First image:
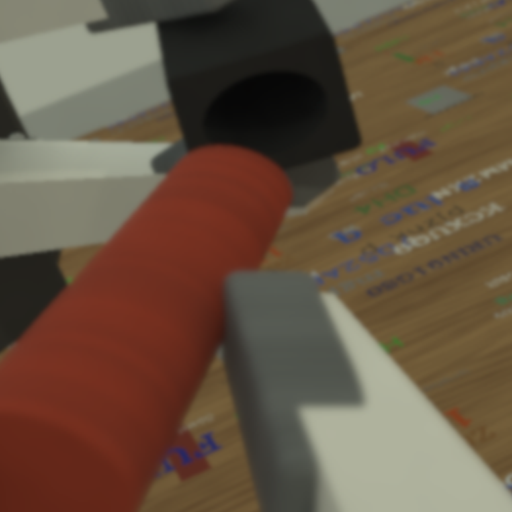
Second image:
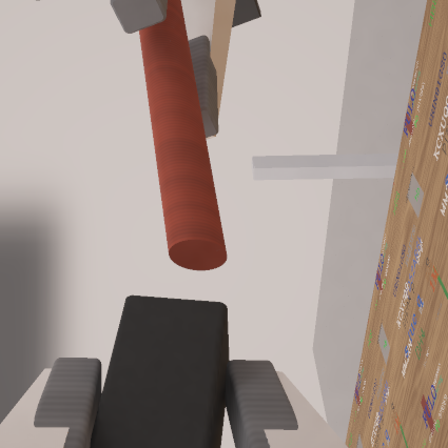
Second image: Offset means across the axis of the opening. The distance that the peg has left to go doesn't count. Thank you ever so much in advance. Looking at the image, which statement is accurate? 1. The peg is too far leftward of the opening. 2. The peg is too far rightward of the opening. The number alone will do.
2
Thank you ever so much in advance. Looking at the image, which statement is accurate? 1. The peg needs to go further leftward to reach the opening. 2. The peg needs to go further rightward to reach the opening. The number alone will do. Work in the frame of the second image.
1
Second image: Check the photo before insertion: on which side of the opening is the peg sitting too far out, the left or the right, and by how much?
The right, 1 mm
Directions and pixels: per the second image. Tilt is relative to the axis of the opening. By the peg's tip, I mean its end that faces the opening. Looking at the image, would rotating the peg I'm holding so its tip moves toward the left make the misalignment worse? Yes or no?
No
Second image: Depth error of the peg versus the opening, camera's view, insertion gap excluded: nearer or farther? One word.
nearer
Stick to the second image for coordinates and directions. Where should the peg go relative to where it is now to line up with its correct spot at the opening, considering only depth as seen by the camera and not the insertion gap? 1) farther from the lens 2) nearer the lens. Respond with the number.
1
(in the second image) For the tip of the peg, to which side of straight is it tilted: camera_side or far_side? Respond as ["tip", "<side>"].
["tip", "far_side"]
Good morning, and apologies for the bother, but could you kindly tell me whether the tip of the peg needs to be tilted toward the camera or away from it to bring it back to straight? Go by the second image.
Toward
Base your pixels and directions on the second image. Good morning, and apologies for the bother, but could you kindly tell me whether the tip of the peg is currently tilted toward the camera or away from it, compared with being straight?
Away
